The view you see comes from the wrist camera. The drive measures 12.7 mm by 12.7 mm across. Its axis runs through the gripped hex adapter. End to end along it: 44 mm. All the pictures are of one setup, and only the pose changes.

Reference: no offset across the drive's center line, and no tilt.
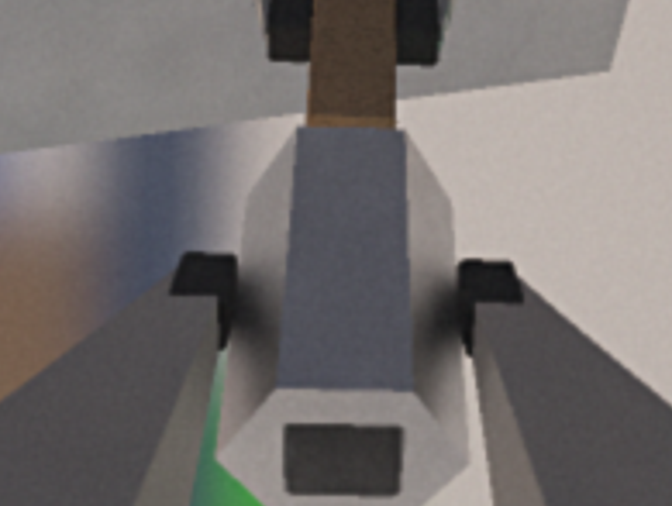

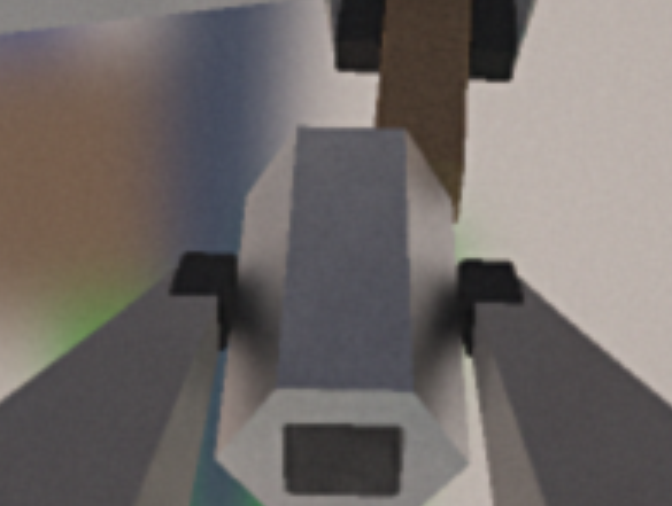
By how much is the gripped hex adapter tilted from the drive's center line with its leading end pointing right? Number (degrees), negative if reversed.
-4
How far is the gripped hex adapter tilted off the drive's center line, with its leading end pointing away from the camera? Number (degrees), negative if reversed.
8
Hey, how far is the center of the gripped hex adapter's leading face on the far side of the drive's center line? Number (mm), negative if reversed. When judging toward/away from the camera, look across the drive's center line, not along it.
-0.5
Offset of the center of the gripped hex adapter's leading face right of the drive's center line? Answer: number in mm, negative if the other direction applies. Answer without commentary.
-8.9
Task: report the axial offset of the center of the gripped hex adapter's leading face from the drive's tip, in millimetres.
2.6 mm

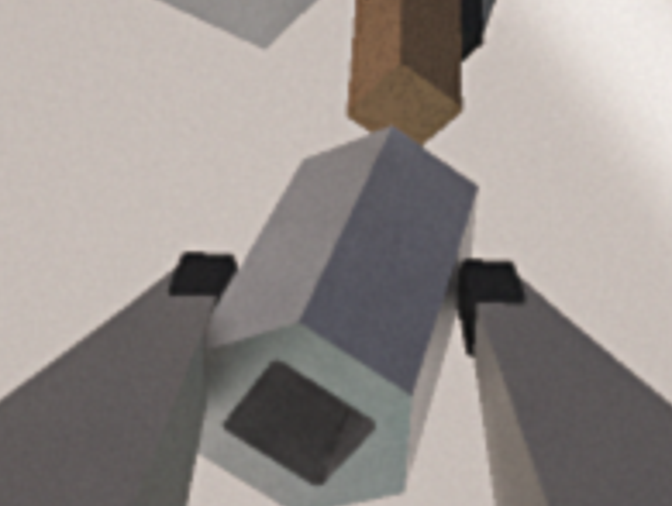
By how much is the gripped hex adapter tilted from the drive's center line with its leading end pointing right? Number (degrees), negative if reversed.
11
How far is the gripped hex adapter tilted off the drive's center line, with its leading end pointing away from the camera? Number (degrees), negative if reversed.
12
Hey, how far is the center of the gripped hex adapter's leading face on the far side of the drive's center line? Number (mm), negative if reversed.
2.3
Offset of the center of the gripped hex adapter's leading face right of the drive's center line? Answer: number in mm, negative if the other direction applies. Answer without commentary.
-1.9
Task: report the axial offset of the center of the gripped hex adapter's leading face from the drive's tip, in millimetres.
19.6 mm

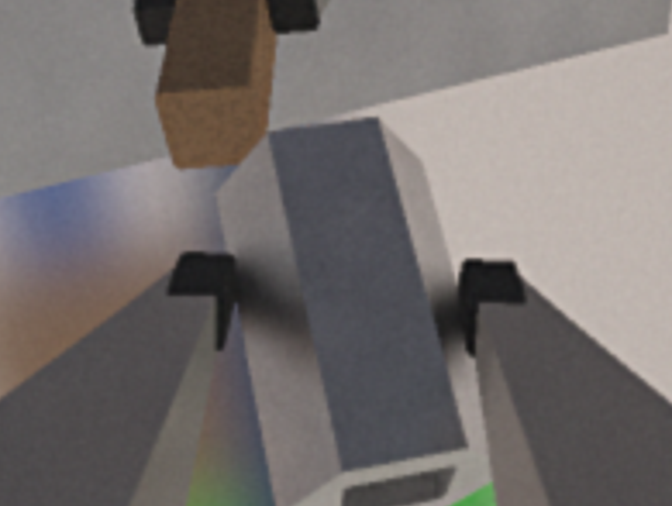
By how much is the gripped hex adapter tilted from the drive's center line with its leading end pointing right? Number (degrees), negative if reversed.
-16
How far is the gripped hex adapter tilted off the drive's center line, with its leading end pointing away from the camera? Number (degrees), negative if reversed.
-17
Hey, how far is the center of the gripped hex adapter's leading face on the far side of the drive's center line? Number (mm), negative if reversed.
1.2
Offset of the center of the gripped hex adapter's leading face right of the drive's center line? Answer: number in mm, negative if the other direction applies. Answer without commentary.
15.0
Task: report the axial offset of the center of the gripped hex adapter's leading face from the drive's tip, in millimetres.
5.4 mm
